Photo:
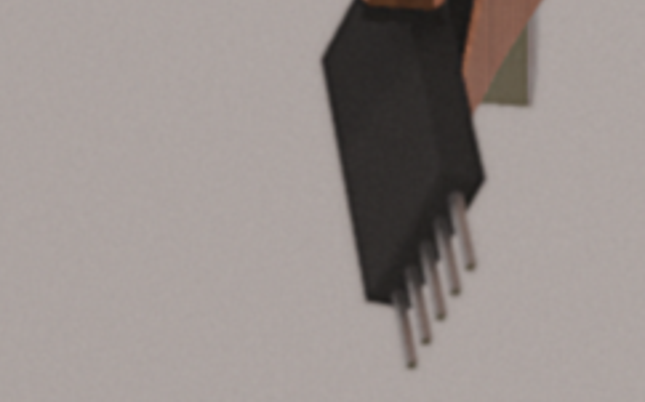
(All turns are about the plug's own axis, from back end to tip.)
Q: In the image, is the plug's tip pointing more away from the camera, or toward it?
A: Toward
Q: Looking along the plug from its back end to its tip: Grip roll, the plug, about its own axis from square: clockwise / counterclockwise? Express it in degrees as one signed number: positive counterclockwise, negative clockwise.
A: 24
